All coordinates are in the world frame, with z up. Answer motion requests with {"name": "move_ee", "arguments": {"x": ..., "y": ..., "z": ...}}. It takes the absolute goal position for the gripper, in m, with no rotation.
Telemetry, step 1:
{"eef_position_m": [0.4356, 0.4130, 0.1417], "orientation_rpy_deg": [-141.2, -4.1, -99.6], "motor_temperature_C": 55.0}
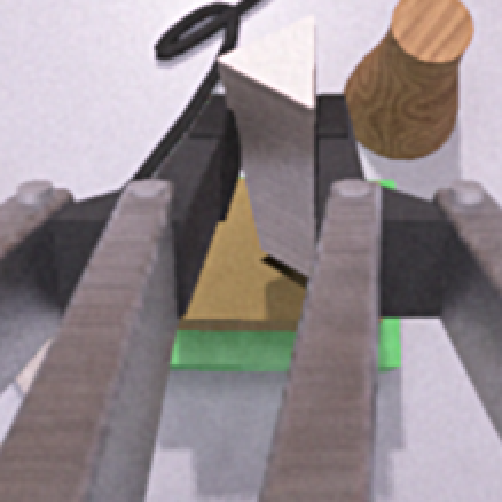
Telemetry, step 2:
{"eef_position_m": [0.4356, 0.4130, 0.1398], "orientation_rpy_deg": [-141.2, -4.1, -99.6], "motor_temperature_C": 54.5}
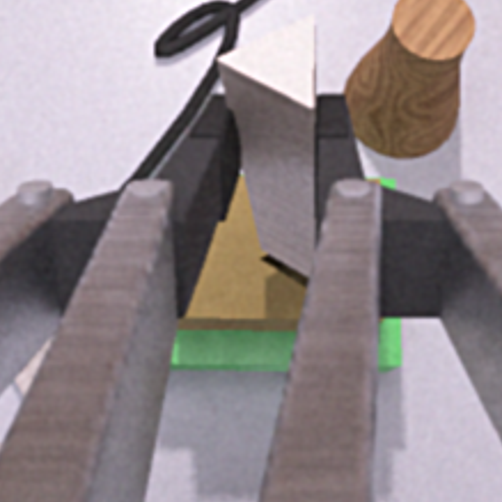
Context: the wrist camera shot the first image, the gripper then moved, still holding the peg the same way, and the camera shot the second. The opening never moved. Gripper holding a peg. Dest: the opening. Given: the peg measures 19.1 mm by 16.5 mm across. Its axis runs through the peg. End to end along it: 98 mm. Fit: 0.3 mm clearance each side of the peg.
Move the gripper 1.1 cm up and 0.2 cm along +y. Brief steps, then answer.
Now at [0.4356, 0.4130, 0.1398]
Move by [0.0000, 0.0020, 0.0110]
x: 0.4356 + 0.0000 = 0.4356
y: 0.4130 + 0.0020 = 0.4150
z: 0.1398 + 0.0110 = 0.1508
Answer: {"name": "move_ee", "arguments": {"x": 0.4356, "y": 0.4150, "z": 0.1508}}
